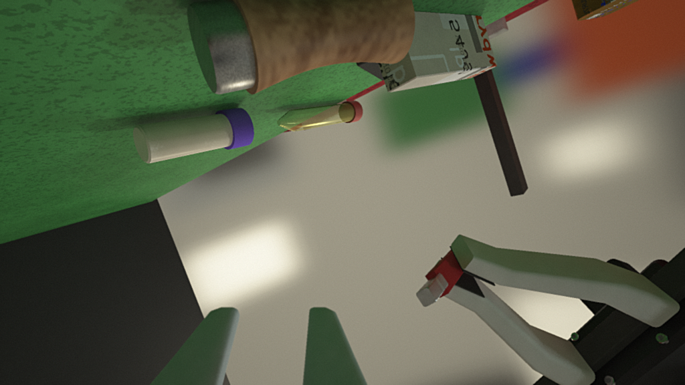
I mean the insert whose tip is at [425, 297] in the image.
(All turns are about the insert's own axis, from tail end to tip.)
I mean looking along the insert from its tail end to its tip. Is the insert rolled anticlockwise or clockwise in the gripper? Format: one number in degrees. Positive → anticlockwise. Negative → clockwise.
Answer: 19

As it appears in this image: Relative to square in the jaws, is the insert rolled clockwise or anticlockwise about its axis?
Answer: Clockwise
